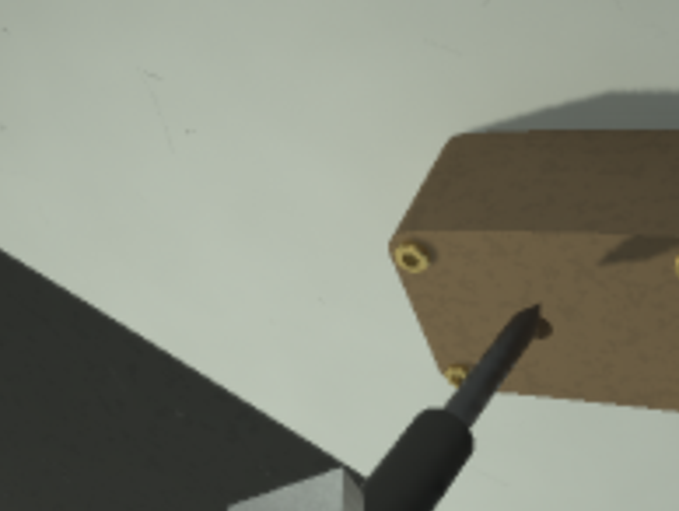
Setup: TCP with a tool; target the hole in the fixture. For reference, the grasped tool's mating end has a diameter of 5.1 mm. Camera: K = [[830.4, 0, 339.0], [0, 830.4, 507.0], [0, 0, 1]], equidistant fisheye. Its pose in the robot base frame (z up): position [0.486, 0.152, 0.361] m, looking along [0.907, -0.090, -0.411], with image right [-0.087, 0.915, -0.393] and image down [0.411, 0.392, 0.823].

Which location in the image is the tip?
(539, 304)
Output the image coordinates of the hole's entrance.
(536, 327)
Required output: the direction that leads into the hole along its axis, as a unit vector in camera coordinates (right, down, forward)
[0.39, -0.82, 0.41]
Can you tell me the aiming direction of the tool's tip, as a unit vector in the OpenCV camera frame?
[0.51, -0.64, 0.58]
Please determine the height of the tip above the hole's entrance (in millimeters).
8.9 mm
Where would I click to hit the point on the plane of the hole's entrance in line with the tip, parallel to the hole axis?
(551, 271)
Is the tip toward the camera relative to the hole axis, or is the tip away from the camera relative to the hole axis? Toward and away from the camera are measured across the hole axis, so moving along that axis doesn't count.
toward
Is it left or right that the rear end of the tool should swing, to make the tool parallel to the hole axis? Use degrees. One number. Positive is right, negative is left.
9
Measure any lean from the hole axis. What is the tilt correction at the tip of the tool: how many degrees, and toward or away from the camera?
13° toward the camera
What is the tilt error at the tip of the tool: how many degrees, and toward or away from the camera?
13° away from the camera
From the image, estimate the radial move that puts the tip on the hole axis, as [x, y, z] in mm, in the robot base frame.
[15.9, 1.8, 0.0]
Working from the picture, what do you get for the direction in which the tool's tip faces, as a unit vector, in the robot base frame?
[0.22, 0.16, -0.96]
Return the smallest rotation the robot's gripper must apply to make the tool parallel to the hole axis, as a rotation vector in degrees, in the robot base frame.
[-9, 13, 0]
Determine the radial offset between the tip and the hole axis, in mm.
16.0 mm
